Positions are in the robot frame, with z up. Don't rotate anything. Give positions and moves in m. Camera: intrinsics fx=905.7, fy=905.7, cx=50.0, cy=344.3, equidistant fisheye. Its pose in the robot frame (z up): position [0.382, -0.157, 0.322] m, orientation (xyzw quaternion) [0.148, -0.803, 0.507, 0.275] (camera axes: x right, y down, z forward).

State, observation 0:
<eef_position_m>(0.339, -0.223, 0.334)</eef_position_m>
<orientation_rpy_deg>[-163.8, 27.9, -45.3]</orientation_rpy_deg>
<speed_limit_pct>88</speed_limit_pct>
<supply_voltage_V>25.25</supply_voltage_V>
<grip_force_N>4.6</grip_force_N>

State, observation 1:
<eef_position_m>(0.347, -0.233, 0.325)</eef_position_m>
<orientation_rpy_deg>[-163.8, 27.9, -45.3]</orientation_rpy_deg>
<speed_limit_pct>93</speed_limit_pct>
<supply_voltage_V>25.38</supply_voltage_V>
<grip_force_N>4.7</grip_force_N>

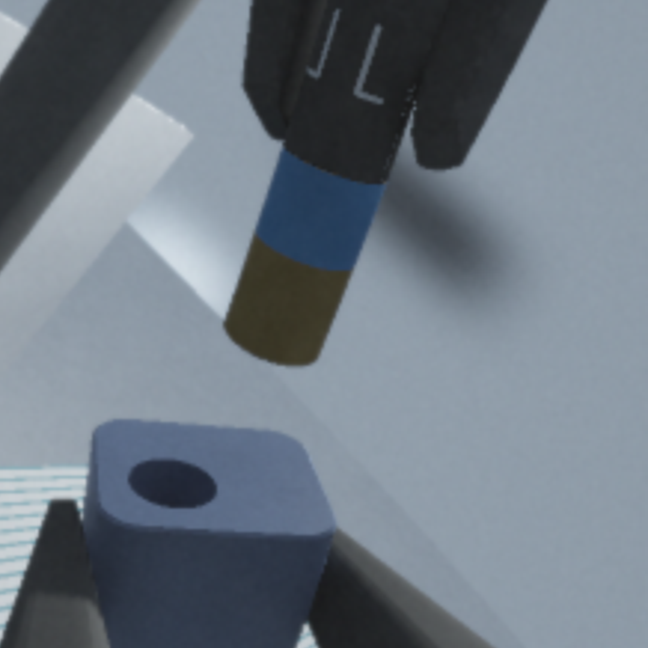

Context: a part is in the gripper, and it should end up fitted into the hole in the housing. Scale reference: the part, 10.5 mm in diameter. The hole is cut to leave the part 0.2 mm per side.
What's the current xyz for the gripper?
(0.347, -0.233, 0.325)

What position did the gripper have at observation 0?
(0.339, -0.223, 0.334)

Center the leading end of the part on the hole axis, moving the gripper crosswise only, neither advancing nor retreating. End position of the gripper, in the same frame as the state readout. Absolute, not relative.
(0.351, -0.242, 0.322)
